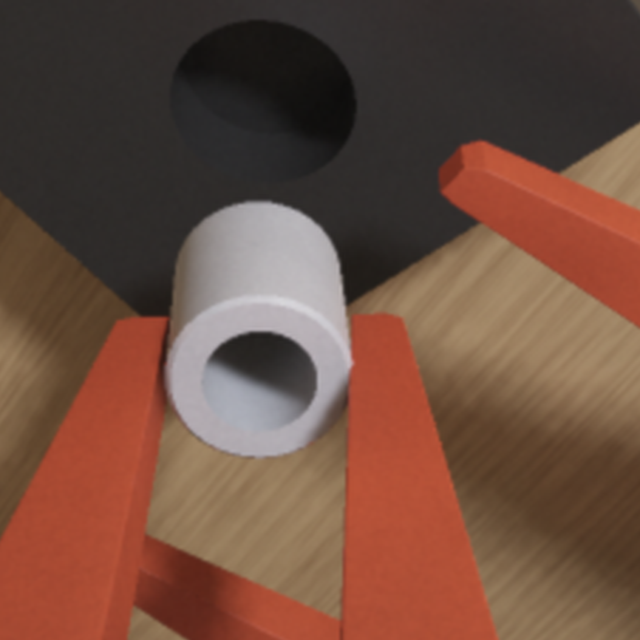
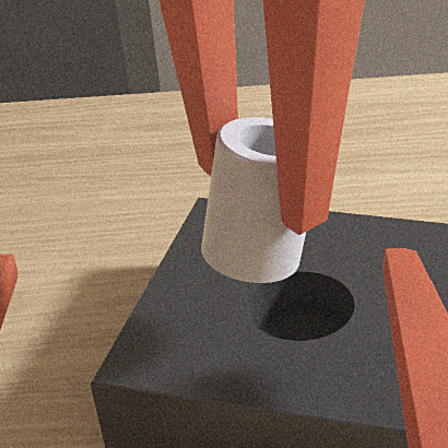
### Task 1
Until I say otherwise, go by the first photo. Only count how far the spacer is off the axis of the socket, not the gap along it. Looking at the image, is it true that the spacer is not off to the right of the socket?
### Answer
No

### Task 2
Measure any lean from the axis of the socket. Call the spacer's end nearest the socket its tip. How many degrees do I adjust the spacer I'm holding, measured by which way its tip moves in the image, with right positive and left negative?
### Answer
3°

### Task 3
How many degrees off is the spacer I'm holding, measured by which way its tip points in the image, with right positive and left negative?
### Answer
-3°

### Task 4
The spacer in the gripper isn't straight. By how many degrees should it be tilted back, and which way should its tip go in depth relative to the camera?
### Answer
12°, tip toward the camera

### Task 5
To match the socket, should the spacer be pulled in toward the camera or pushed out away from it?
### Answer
Pulled in
